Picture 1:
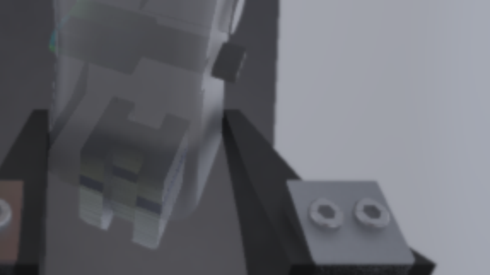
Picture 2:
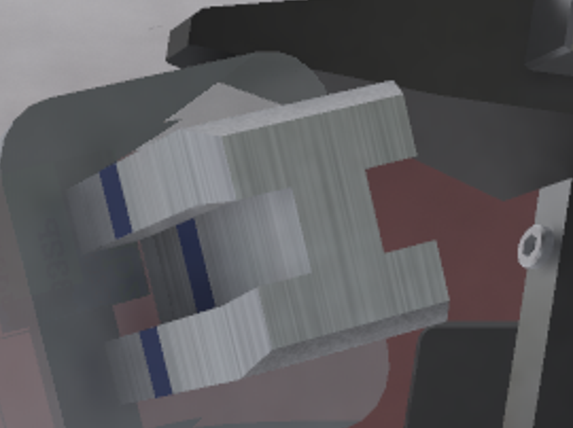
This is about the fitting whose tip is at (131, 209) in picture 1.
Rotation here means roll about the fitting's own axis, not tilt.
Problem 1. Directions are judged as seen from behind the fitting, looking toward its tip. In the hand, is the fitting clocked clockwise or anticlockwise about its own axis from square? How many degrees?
25° clockwise
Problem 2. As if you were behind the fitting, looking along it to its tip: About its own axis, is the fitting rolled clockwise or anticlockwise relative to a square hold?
clockwise
